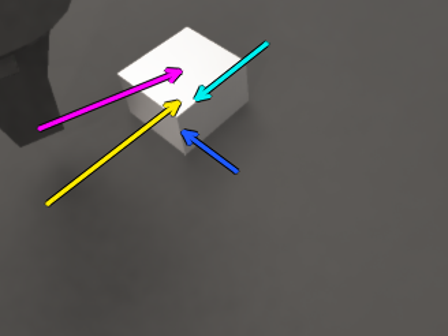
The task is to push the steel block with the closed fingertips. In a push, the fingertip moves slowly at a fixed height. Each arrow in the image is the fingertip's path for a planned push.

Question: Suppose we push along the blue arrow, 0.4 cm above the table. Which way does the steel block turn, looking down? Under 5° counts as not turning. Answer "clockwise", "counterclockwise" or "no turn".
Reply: clockwise
